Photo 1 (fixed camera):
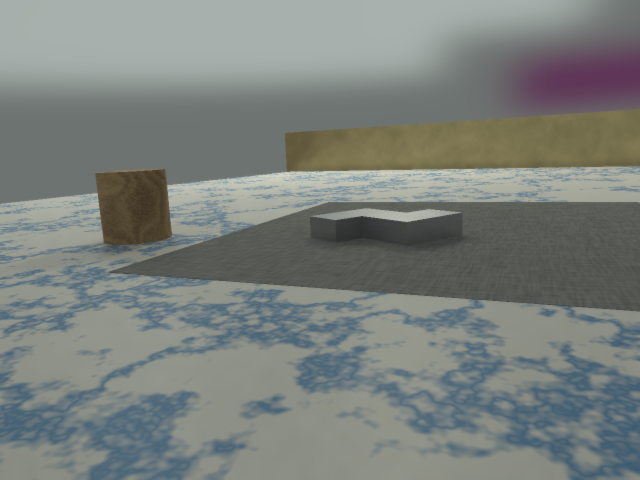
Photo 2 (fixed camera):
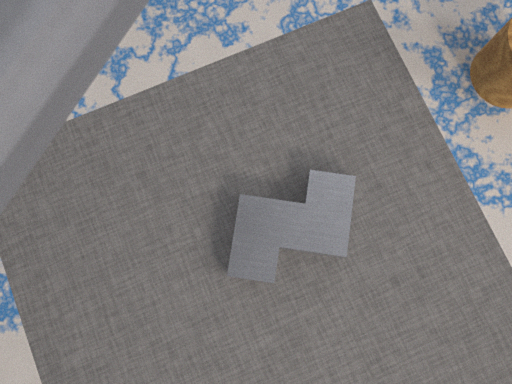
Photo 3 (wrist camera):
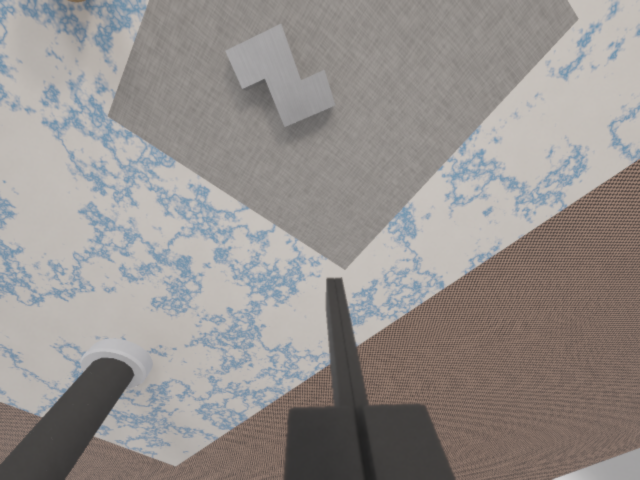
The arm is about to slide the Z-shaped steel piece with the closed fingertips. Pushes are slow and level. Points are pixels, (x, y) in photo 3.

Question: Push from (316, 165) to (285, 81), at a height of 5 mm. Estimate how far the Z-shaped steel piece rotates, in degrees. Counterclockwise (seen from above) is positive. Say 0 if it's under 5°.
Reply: 0
